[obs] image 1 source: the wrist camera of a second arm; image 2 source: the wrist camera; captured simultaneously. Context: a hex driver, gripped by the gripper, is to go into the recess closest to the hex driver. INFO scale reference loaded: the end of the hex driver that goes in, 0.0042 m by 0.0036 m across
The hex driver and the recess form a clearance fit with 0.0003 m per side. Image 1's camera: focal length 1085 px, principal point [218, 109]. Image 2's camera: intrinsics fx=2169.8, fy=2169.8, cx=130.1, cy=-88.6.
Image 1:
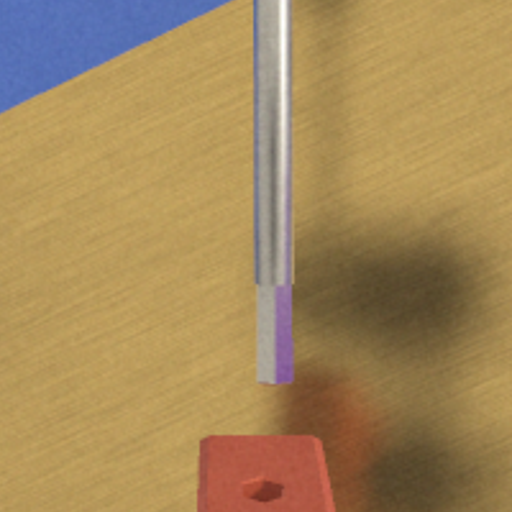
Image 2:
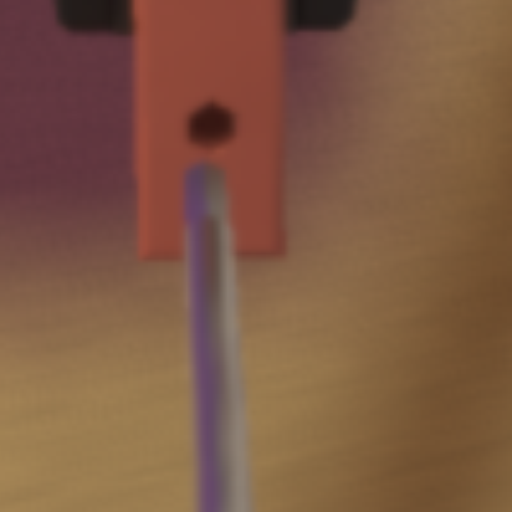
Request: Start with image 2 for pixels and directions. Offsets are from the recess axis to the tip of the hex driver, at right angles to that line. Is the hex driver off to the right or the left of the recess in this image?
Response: The left
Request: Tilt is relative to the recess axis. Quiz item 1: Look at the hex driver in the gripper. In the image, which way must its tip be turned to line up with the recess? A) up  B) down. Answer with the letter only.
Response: B
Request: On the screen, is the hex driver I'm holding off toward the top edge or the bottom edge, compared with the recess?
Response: bottom
